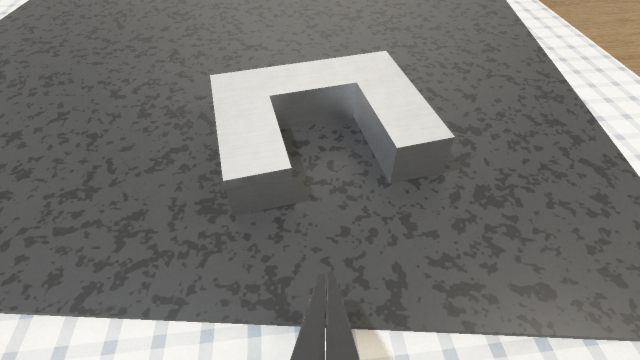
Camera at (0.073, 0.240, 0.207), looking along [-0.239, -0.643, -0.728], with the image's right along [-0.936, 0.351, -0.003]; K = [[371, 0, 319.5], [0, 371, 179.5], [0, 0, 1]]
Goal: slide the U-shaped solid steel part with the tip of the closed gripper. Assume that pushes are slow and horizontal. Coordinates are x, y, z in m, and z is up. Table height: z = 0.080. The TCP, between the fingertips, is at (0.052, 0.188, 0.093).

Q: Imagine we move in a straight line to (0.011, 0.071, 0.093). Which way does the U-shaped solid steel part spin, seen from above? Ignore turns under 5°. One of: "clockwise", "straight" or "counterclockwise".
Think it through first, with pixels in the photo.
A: The push goes from (326, 294) to (318, 85).
In the photo, it goes mostly up.
The center of mass is at (317, 114).
The push's line passes through the center of mass.
Pushing up, through the center of mass, slides it with almost no turn.
Answer: straight

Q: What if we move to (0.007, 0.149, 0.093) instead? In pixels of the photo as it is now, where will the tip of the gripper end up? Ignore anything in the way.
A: (391, 178)
